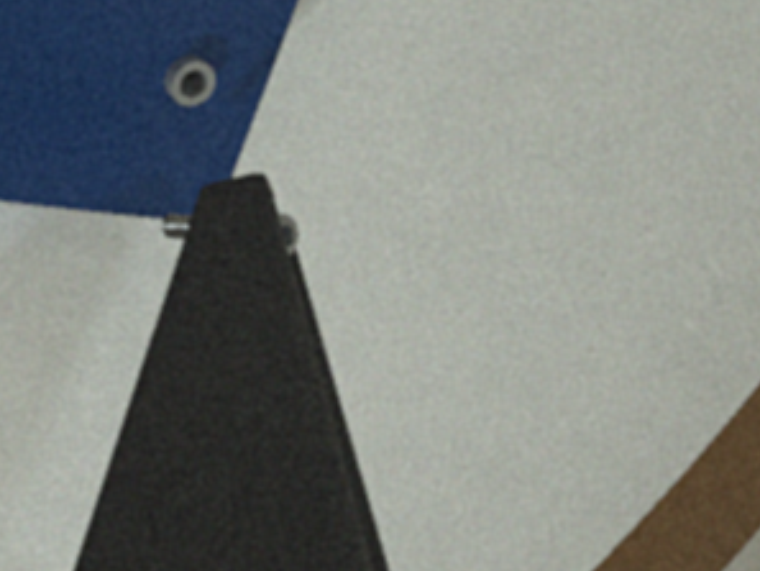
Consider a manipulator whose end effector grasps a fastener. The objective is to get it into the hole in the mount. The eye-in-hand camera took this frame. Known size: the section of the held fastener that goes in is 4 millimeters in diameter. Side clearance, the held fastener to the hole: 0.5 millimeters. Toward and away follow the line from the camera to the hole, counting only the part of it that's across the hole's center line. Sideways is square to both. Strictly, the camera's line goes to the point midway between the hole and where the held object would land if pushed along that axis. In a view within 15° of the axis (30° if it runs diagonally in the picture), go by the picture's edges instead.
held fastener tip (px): x=169, y=226
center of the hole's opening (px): x=193, y=83
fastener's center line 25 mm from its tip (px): x=281, y=235
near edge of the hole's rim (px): x=185, y=74
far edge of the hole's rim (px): x=201, y=93
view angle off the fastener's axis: 39°
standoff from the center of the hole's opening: 9 mm
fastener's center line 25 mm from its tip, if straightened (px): x=241, y=314
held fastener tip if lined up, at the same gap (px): x=218, y=107
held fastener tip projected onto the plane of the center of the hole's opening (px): x=147, y=198
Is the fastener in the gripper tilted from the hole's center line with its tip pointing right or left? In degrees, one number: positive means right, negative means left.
-28
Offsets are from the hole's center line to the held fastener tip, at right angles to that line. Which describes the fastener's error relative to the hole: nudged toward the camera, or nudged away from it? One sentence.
It's nudged away from the camera.
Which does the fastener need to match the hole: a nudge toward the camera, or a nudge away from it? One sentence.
It needs a nudge toward the camera.
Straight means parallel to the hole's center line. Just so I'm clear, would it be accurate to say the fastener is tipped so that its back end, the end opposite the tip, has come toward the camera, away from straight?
Yes
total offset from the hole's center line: 21 mm
